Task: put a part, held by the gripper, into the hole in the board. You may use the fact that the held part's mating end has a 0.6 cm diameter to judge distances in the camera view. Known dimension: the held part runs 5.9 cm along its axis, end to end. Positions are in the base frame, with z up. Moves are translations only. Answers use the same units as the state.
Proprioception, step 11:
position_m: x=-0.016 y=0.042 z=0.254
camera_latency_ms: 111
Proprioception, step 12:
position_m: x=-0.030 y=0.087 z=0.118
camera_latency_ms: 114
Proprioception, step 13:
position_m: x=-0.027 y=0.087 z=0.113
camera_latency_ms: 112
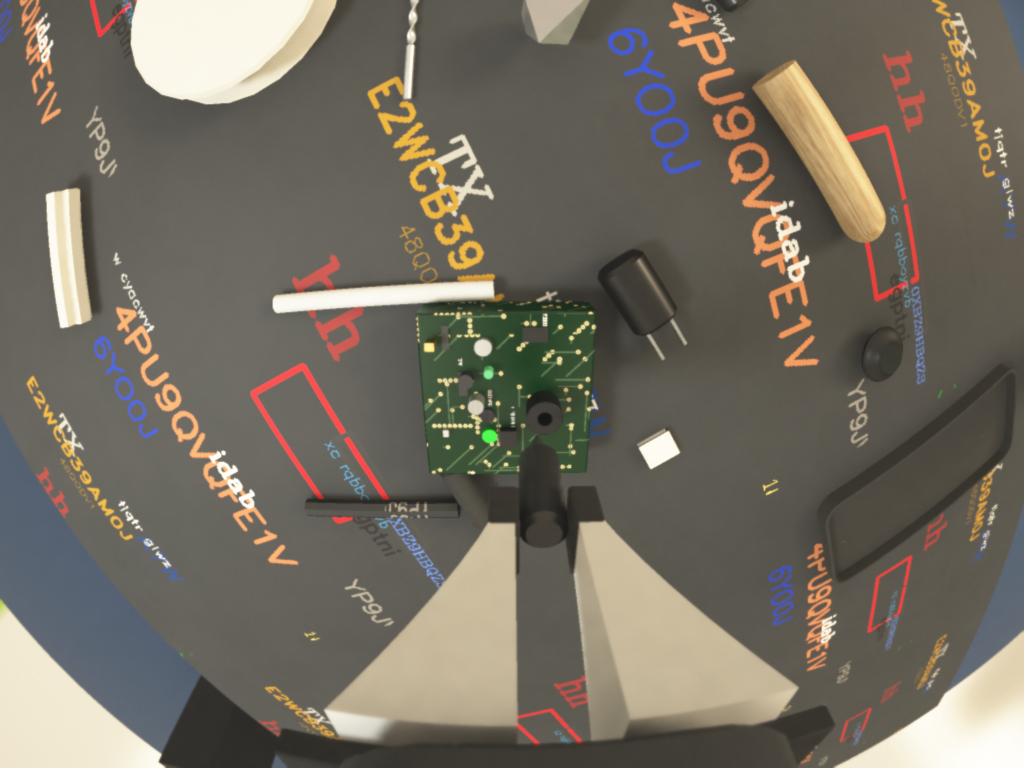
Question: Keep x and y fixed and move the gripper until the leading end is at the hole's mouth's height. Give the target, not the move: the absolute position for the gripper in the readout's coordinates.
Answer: x=-0.027 y=0.087 z=0.101

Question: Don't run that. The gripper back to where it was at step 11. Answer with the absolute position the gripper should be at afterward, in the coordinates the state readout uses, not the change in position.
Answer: x=-0.016 y=0.042 z=0.254
